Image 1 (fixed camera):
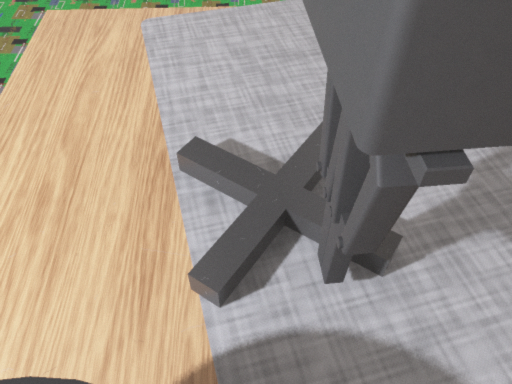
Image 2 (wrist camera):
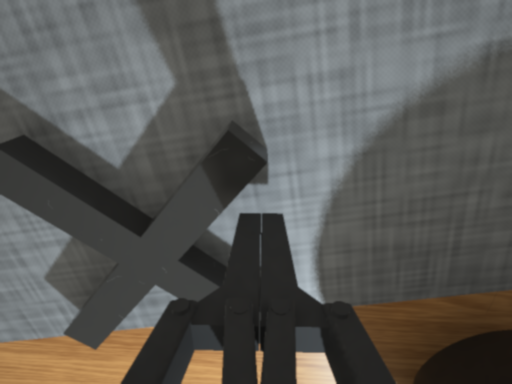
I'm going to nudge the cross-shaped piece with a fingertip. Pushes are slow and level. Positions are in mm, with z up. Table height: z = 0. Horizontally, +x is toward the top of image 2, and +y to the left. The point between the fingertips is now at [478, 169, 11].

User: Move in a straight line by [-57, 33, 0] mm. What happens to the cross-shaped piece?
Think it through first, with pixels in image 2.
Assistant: The push goes from [261, 222] to [194, 317].
In image 2, it goes mostly down.
The center of mass is at [154, 251]. Projected to the push's height, it's at [151, 256].
The push's line passes right of the center of mass.
Pushing down, right of the center of mass, turns it clockwise.
Answer: It slides, and turns clockwise by about 30° (seen from above).
